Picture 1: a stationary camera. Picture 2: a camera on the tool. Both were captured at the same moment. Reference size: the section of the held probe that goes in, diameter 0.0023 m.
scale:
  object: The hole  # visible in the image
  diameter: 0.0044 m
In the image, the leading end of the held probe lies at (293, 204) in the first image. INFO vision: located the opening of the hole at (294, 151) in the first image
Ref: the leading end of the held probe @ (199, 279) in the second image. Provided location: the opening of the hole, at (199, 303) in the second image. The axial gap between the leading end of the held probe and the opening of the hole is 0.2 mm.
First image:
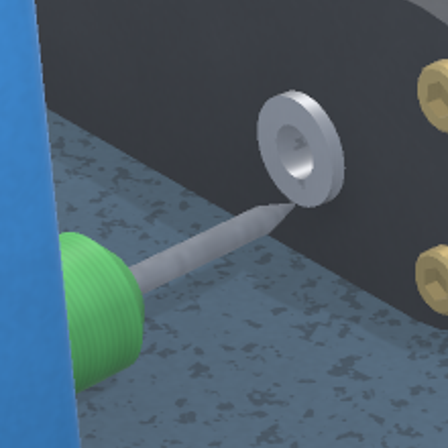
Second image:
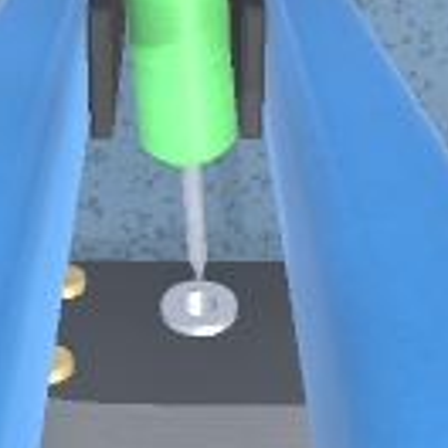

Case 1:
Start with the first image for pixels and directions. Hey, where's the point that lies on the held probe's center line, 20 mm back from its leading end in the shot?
(102, 297)

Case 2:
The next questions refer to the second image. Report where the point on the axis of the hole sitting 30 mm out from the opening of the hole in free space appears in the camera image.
(201, 88)

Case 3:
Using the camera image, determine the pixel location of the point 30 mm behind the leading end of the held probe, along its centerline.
(182, 66)

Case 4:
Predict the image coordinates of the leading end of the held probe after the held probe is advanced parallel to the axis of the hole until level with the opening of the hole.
(199, 280)

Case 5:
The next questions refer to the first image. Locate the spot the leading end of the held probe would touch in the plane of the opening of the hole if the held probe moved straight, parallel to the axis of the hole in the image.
(295, 204)

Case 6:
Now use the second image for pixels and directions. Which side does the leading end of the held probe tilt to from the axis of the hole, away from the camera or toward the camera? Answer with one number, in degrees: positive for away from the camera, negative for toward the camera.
-1

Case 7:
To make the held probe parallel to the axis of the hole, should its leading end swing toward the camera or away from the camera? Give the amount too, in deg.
away, 1°

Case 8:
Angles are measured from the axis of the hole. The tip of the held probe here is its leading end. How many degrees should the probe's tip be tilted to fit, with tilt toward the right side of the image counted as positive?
-4°

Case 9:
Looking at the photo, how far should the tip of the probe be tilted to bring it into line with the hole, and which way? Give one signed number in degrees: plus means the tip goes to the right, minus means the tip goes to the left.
-4°

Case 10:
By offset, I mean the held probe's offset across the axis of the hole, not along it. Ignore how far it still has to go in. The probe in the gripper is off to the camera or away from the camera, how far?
Away from the camera, 4.6 mm.

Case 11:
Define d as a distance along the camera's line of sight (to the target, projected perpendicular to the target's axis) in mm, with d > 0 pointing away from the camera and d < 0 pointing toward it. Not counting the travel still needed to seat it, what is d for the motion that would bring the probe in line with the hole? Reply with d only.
-4.6
